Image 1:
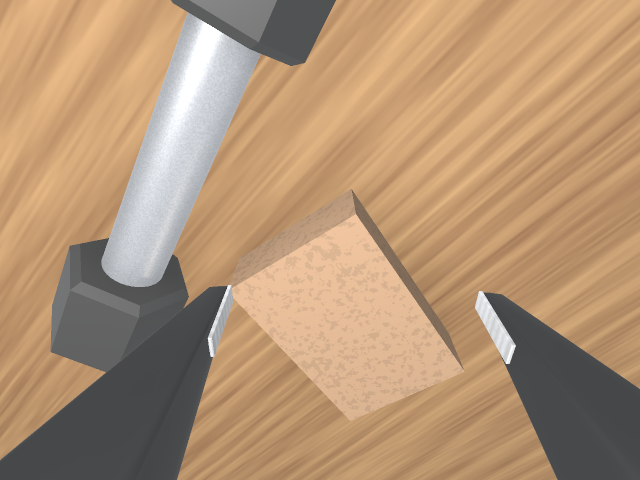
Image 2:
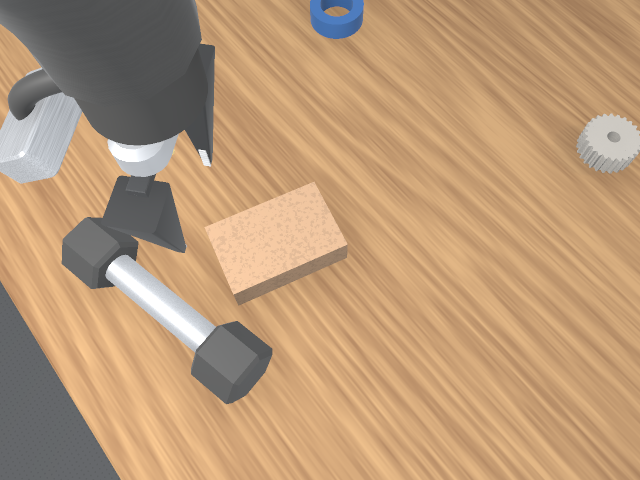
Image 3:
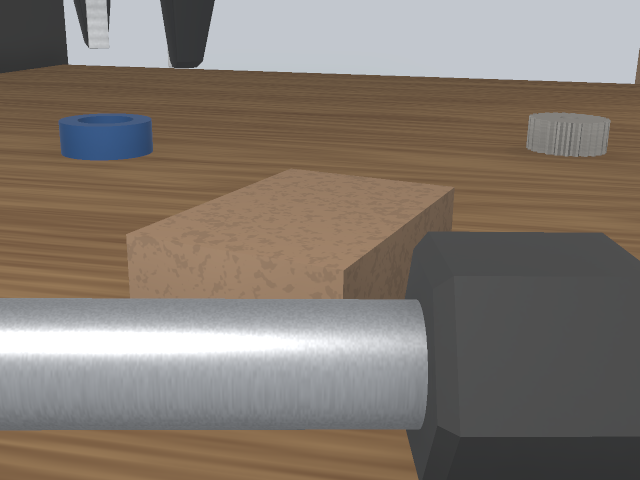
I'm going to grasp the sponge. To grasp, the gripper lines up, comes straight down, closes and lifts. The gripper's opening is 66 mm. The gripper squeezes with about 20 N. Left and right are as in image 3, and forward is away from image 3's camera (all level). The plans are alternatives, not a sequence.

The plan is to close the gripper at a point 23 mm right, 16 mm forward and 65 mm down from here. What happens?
A finger hits the sponge on the way in.

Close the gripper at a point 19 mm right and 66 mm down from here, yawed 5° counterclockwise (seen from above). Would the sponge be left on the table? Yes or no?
Yes

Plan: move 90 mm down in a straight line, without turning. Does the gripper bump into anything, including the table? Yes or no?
Yes

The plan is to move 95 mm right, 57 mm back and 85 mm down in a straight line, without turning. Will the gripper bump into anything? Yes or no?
Yes
